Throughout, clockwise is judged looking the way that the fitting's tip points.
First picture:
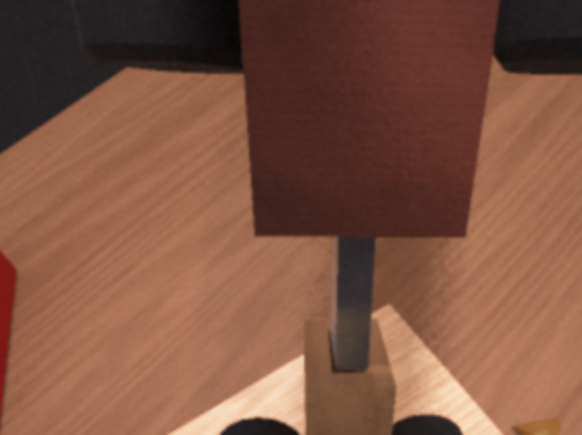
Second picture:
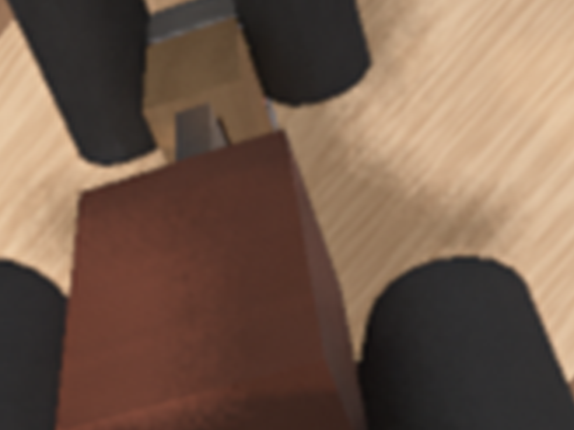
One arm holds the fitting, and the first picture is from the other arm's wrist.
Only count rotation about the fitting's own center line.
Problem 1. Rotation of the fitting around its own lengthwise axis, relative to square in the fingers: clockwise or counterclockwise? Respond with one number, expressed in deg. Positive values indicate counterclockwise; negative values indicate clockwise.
21
